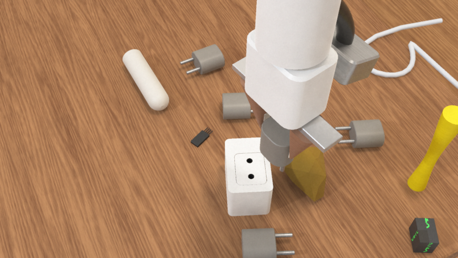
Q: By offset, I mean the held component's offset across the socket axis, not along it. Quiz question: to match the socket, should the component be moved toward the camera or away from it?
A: Away from it

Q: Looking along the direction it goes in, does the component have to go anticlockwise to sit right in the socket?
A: No

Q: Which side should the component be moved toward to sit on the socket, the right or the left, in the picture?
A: left

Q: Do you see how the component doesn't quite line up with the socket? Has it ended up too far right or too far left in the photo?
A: It's ended up too far right.
